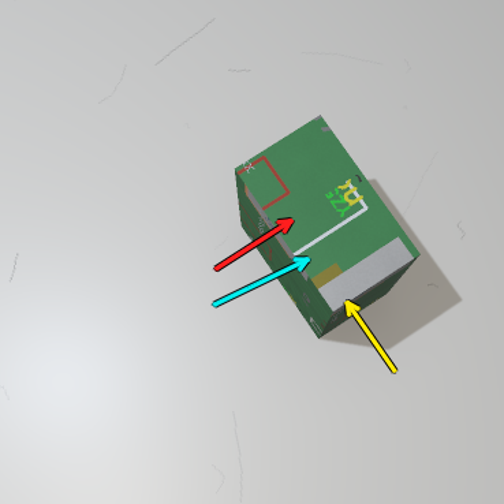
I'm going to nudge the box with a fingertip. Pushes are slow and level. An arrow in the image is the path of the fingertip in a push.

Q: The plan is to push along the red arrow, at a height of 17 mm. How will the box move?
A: It slides, and turns clockwise by about 20° (seen from above).
